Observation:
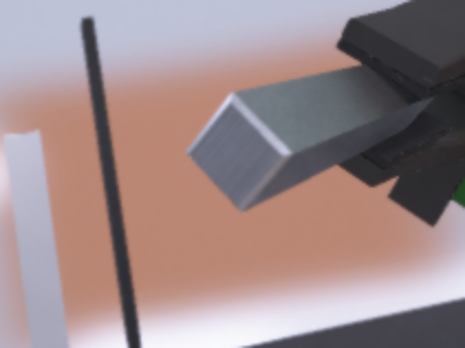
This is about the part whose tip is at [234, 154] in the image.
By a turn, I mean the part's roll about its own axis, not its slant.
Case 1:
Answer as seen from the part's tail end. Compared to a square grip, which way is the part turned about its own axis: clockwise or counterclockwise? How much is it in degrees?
13° counterclockwise
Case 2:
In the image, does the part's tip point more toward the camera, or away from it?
Toward
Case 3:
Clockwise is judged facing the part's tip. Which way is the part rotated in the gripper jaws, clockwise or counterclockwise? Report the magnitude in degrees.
13° clockwise
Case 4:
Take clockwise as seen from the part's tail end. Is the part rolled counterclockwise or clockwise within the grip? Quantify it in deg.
13° counterclockwise
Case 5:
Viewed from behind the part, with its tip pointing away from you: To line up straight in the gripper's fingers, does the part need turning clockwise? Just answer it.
Yes
